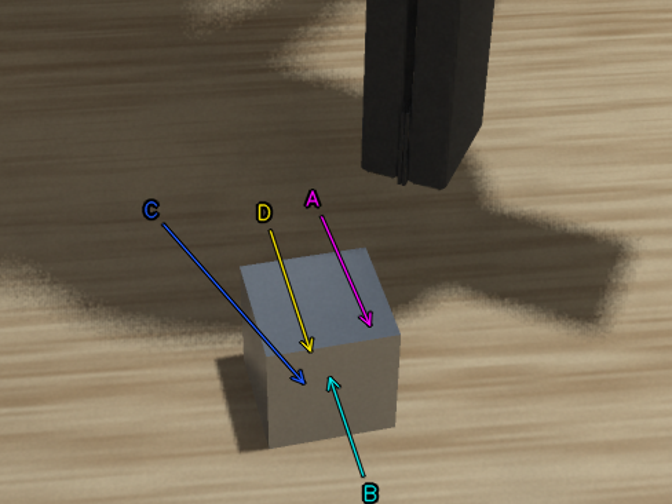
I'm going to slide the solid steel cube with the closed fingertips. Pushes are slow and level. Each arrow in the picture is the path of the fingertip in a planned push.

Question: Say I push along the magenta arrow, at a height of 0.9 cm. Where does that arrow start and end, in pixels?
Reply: From [321, 216] to [369, 324]

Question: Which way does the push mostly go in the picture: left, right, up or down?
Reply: down

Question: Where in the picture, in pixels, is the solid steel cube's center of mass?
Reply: [317, 347]

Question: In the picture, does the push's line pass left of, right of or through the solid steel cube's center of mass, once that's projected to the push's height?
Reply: Right of it

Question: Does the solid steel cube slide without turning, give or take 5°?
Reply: No
